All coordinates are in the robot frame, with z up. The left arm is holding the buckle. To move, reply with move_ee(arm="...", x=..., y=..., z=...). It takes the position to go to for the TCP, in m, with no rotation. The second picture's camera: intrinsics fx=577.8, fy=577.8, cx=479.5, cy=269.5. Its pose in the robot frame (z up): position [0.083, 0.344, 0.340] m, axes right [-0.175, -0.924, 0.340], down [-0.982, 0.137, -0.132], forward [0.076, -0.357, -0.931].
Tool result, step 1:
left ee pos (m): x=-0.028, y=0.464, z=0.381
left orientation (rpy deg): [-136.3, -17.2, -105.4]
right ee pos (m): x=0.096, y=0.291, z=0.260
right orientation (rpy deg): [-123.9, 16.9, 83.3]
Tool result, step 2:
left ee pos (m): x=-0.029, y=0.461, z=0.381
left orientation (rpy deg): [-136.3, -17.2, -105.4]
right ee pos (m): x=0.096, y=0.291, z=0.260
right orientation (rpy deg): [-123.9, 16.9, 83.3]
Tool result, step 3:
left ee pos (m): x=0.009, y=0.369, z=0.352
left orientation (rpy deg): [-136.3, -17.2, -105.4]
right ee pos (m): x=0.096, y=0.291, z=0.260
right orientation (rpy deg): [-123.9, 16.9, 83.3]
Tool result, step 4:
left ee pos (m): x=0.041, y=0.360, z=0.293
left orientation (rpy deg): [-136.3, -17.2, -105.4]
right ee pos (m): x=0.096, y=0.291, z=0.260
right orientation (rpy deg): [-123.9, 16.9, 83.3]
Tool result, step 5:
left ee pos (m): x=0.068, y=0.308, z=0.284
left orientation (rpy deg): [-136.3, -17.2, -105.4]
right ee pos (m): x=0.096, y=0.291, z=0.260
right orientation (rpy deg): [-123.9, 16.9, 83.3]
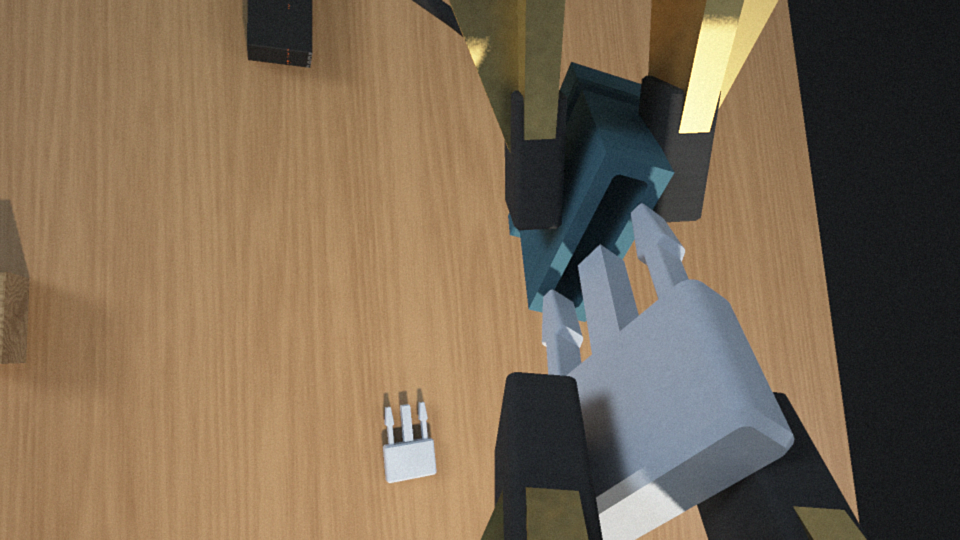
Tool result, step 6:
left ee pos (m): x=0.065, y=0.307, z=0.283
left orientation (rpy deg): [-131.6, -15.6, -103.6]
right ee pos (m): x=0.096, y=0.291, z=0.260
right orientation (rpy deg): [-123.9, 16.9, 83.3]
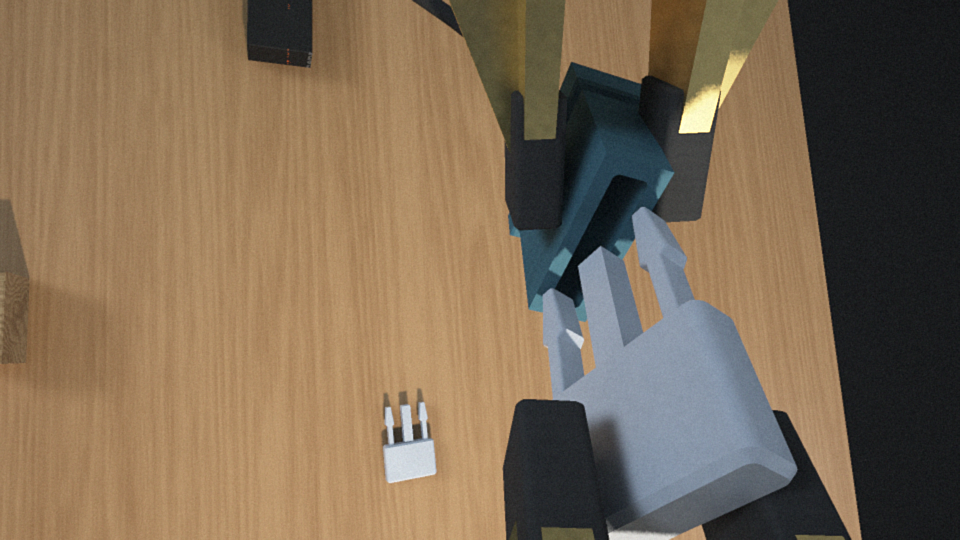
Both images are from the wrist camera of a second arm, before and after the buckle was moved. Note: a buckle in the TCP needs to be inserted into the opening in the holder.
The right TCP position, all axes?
x=0.096, y=0.291, z=0.260

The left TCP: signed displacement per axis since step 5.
x=-0.003, y=-0.001, z=-0.001

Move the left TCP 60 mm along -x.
move_ee(arm="left", x=0.005, y=0.307, z=0.283)
